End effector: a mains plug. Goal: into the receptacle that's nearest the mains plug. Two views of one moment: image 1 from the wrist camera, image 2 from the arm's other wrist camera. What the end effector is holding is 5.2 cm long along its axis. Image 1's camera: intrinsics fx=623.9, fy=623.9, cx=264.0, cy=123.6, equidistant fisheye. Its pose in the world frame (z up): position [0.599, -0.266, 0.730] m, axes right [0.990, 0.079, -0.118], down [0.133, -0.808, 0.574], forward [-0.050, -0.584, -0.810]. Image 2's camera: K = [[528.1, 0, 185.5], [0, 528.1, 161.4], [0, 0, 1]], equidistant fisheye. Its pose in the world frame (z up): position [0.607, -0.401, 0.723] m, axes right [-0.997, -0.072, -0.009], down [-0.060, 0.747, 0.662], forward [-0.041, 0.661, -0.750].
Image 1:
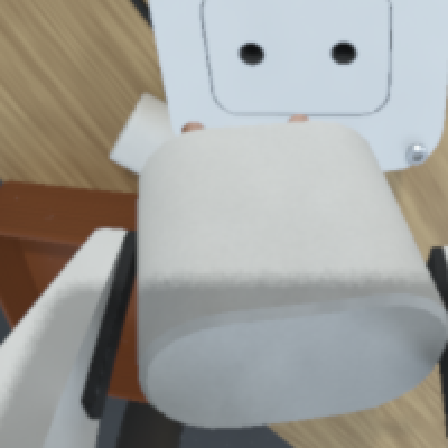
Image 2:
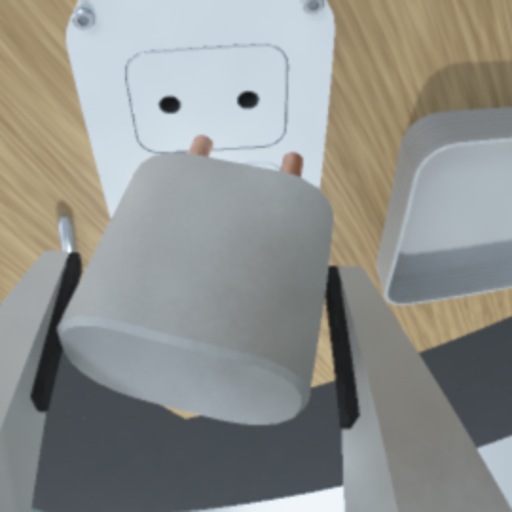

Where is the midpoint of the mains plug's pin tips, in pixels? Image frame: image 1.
[245, 126]
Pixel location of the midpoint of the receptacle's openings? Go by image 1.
[297, 53]
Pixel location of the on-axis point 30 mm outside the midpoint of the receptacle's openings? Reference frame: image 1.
[283, 141]
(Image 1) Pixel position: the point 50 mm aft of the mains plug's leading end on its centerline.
[297, 359]
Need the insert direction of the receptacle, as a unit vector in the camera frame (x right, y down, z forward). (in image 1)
[0.12, -0.57, 0.81]
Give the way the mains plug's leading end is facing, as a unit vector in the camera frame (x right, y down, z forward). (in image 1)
[-0.15, -0.56, 0.82]
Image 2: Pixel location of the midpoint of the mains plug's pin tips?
[248, 150]
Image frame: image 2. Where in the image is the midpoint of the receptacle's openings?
[209, 102]
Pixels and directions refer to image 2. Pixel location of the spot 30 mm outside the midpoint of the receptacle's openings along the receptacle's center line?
[212, 189]
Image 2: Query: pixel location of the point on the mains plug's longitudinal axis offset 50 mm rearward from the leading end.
[181, 368]
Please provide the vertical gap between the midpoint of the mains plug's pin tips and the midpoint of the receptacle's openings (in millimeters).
21.9 mm
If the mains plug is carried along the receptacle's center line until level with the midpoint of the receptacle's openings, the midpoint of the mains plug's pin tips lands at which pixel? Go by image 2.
[240, 90]
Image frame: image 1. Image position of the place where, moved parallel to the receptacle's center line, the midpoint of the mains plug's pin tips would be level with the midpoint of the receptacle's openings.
[260, 65]
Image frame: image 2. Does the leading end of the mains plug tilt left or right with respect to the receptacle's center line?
Right
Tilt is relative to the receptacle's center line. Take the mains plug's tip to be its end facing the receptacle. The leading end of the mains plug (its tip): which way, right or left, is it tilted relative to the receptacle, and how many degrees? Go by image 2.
Right, 15°
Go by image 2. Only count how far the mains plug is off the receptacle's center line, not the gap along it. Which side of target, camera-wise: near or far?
Near.
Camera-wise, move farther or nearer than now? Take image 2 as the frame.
Farther
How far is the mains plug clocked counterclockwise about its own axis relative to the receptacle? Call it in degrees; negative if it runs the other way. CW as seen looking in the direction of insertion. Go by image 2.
-6
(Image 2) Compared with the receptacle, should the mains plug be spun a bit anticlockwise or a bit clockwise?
anticlockwise
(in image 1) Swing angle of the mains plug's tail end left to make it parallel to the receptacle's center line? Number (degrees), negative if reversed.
+15
